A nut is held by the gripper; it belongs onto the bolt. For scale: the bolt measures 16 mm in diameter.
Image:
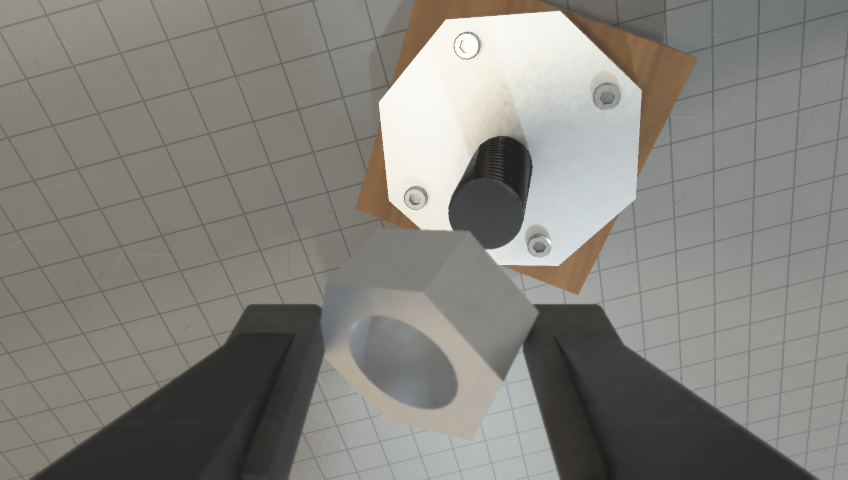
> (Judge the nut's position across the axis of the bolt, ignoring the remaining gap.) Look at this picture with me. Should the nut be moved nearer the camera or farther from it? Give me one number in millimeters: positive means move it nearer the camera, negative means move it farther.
+1 mm
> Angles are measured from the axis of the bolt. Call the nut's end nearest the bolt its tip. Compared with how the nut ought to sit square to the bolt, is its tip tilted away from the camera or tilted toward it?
Toward it
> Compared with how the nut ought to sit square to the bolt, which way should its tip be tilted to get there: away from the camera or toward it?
Away from the camera
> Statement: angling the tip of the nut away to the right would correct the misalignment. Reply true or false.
false
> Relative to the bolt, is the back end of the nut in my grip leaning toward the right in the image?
No
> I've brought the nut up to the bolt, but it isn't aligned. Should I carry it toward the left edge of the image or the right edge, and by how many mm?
The right edge, 2 mm
